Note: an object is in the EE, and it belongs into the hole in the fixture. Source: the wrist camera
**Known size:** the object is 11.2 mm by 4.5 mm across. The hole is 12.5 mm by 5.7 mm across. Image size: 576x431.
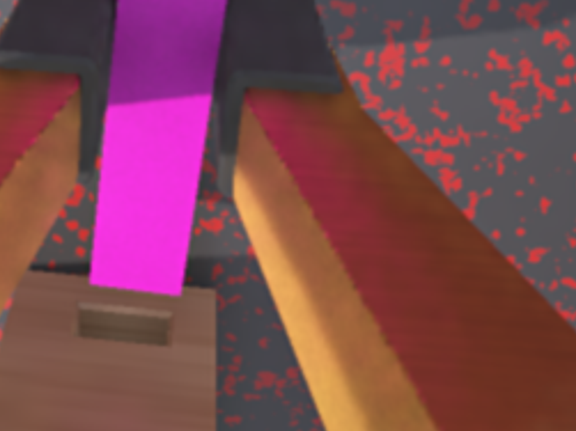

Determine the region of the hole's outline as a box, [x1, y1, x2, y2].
[74, 305, 169, 343]

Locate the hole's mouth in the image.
(122, 323)

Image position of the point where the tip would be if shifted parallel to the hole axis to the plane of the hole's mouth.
(131, 349)

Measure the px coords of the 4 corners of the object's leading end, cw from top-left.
(93, 260), (180, 271), (179, 295), (90, 283)

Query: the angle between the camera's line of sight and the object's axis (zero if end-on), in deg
49.3 degrees

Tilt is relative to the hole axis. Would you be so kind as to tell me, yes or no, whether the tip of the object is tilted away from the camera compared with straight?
Yes

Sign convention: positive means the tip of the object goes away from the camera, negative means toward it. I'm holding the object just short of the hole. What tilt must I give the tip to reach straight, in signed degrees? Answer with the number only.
-2.6

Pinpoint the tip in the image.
(136, 277)

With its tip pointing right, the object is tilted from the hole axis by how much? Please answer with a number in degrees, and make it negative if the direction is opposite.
-2.6

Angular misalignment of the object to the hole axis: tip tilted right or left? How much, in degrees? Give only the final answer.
Left, 2.6 degrees

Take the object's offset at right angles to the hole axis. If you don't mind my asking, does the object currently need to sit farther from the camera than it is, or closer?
farther

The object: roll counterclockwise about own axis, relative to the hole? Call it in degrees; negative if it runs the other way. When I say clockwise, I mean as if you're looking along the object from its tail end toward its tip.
1.1

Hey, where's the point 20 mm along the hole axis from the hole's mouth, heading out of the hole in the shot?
(130, 199)

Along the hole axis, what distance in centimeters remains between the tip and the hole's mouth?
1.2 cm

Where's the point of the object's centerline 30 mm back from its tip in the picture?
(162, 69)

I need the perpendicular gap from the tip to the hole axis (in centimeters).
0.5 cm
